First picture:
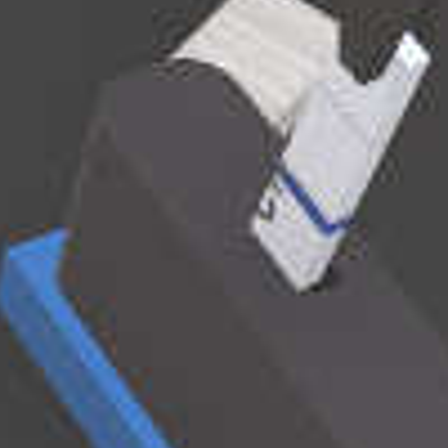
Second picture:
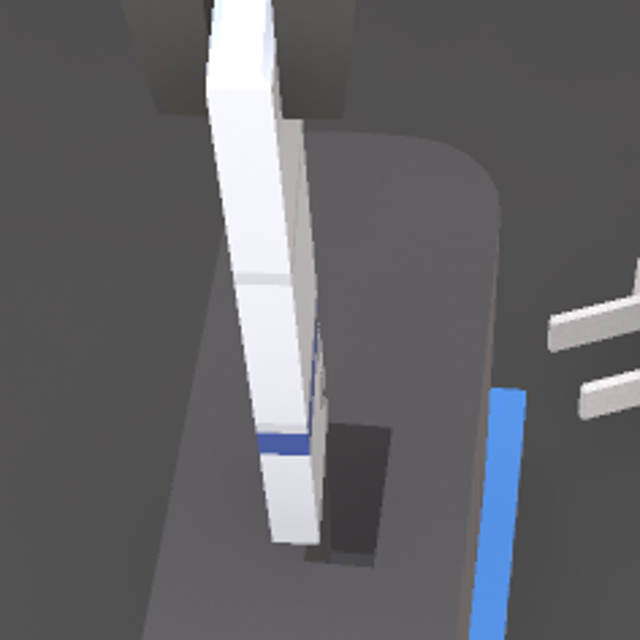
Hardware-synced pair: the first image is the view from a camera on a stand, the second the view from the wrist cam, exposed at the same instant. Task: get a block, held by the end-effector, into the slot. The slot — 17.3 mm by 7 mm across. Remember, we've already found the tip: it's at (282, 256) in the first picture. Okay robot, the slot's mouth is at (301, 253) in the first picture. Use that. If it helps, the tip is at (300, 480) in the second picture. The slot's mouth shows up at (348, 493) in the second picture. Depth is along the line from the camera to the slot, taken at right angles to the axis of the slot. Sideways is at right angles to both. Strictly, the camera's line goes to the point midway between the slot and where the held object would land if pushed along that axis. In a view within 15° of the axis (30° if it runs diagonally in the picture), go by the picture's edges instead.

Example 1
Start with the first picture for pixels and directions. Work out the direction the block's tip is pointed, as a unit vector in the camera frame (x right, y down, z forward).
[-0.10, 0.64, 0.76]

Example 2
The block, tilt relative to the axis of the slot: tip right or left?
left

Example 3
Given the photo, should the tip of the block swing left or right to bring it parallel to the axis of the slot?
right

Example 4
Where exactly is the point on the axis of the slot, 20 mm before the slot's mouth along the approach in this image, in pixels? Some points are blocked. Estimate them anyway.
(324, 183)

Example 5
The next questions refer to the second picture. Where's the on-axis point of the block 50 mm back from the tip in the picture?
(266, 181)

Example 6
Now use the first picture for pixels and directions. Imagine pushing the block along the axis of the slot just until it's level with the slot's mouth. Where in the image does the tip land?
(280, 262)

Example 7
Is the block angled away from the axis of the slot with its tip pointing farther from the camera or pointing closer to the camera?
farther

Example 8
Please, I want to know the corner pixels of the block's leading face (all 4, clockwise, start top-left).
(254, 230), (267, 224), (311, 281), (297, 287)

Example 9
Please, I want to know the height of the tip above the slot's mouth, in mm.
1.9 mm

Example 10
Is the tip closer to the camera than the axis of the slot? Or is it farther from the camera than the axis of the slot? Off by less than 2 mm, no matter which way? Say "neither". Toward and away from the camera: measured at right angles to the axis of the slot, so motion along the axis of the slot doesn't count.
closer

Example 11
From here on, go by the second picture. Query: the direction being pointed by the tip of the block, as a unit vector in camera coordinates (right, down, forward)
[0.01, 0.45, 0.90]

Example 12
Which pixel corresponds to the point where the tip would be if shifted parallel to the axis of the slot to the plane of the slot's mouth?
(301, 491)

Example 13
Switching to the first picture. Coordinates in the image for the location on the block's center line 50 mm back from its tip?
(358, 100)

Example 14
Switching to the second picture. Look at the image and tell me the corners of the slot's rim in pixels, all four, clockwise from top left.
(325, 421), (392, 427), (373, 567), (303, 561)

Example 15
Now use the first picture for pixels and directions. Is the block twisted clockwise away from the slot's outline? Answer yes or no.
No
